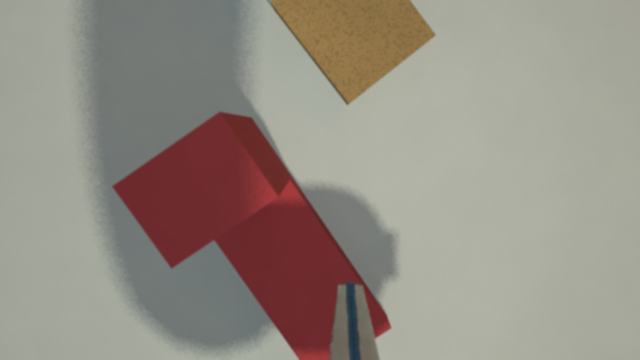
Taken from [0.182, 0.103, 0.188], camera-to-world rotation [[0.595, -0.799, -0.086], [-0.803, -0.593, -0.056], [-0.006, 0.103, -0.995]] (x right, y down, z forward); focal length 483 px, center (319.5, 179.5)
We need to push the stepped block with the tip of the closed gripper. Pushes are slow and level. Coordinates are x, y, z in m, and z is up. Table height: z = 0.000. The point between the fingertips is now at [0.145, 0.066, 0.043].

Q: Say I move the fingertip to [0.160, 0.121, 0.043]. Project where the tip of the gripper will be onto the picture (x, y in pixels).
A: [232, 152]

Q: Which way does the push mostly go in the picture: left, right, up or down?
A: up

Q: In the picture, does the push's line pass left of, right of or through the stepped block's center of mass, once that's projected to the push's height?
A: Right of it

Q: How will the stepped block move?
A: It slides, and turns counterclockwise by about 25° (seen from above).

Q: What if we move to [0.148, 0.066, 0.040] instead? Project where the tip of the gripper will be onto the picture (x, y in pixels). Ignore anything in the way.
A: [353, 286]

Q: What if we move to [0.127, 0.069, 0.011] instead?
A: [310, 299]

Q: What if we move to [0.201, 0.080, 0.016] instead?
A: [407, 125]

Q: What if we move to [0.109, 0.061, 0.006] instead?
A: [299, 343]

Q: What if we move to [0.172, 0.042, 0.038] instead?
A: [459, 268]

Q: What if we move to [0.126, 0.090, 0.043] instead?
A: [251, 300]
